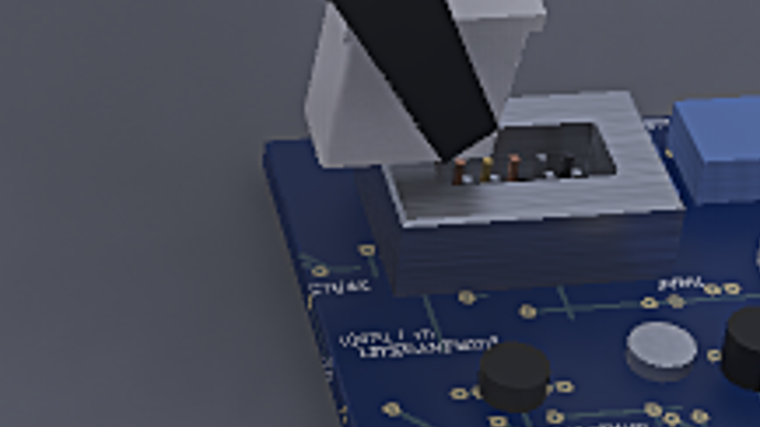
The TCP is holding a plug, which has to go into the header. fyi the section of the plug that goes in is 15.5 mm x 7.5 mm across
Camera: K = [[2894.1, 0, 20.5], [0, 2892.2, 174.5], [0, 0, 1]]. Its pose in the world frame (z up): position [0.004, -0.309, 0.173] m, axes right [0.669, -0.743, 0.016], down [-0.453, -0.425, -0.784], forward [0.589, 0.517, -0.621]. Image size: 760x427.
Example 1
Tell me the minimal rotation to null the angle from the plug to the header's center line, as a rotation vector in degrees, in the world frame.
[-10, 6, 0]
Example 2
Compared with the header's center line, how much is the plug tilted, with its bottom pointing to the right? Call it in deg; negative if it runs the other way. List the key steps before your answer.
Bottom at (397, 132)
10 mm back along its center line: (417, 55)
If it were straight, that would be at (408, 40)
The difference has a component of 11.2 px to the right
At about 11.82 px/mm, that's 11.2 / 11.82 = 0.9 mm
Its tail end leans asin(0.9 / 10) = 5° that way, so its bottom points to the left
Answer: -5
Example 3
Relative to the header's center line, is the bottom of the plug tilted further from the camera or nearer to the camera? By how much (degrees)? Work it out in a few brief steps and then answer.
Bottom at (397, 132)
10 mm back along its center line: (417, 55)
If it were straight, that would be at (408, 40)
The difference has a component of 11.8 px nearer to the camera
At about 6.79 px/mm, that's 11.8 / 6.79 = 1.7 mm
Its tail end leans asin(1.7 / 10) = 10° that way, so its bottom points further from the camera
Answer: Further, 10 degrees
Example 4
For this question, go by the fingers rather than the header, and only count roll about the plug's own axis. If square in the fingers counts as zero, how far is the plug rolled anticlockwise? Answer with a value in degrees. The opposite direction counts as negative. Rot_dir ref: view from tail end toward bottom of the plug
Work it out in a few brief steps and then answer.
Across its bottom, its midline runs from (311, 138) to (482, 126)
Square in the fingers, that would run from (315, 149) to (477, 116)
So it's rolled about 9° clockwise
Answer: -9
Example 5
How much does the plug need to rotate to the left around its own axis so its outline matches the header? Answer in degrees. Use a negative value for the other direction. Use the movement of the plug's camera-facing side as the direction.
2
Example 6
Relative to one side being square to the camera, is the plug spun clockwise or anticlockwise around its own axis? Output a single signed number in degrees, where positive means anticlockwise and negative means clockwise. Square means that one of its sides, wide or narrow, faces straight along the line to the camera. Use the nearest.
24
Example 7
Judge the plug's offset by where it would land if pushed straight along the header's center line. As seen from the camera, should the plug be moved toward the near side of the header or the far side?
far
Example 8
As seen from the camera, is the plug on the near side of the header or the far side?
near
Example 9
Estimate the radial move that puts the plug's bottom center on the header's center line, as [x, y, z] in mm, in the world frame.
[8.5, -7.7, 0.0]
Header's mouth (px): (520, 153)
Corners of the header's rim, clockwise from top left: (422, 131), (595, 121), (620, 175), (443, 186)
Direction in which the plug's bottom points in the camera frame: [-0.07, 0.65, 0.76]
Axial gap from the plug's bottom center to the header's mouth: 3.1 mm
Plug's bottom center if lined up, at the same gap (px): (524, 125)
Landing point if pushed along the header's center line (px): (393, 160)
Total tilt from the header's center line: 11 degrees
